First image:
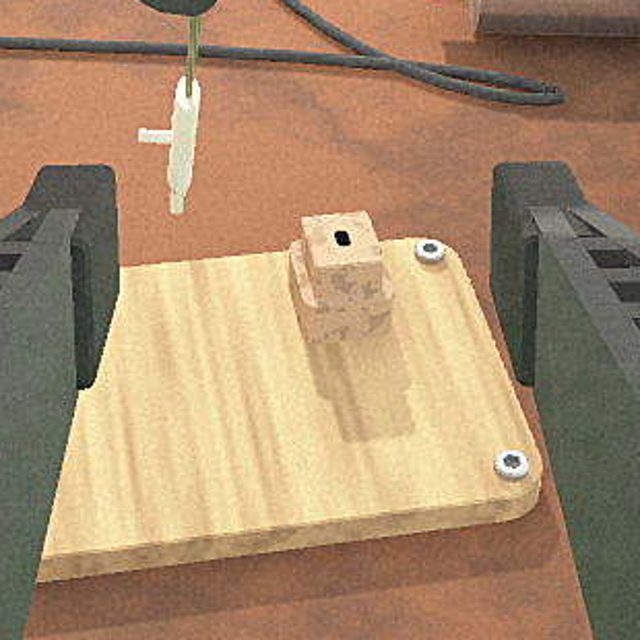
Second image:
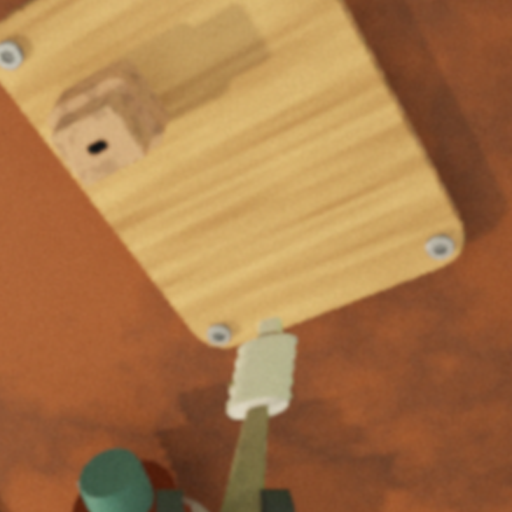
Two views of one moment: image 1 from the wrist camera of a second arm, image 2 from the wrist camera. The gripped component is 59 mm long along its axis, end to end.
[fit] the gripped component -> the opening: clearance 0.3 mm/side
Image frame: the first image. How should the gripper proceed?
Swing the gripped component's rear end 6 deg left, pivoting on its tip. Twist it 8 deg counterclockwise, as seen from its rear end. Move the gripped component 26.1 mm right and 23.8 mm away from the camera. Then slide it straight in.
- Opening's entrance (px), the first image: (342, 238)
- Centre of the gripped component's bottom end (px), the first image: (176, 206)
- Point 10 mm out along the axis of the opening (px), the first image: (344, 191)
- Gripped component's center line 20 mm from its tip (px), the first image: (188, 93)
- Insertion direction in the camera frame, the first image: [-0.02, 0.83, 0.56]
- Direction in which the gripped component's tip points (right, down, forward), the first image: [-0.12, 0.84, 0.53]
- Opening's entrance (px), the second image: (97, 147)
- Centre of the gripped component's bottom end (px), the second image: (271, 322)
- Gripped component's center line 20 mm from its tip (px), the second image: (257, 408)
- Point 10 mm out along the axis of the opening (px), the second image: (85, 176)
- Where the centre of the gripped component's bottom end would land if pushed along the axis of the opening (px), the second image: (275, 230)
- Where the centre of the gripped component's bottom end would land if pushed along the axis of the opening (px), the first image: (179, 334)
